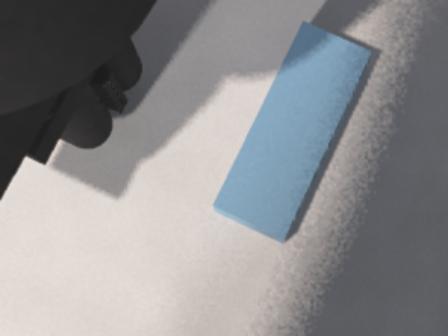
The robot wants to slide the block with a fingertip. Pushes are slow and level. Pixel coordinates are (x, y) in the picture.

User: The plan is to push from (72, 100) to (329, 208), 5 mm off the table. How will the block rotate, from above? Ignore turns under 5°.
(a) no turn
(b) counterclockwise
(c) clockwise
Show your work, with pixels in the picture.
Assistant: In the picture, it goes mostly right.
The center of mass is at (293, 131).
The push's line passes below the center of mass.
Pushing right, below the center of mass, turns it counterclockwise.
Answer: b
